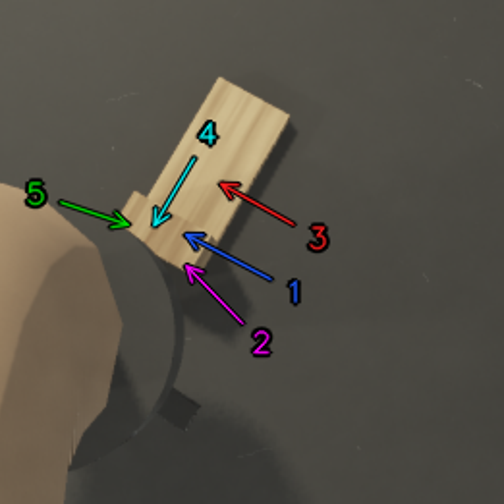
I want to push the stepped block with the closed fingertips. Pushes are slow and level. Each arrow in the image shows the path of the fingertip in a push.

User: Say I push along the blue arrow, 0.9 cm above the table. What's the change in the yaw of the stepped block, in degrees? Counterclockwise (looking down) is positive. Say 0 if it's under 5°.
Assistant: -28

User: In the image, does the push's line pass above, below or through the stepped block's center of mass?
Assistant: Below it

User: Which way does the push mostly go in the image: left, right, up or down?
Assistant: left

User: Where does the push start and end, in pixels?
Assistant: From (270, 279) to (186, 234)
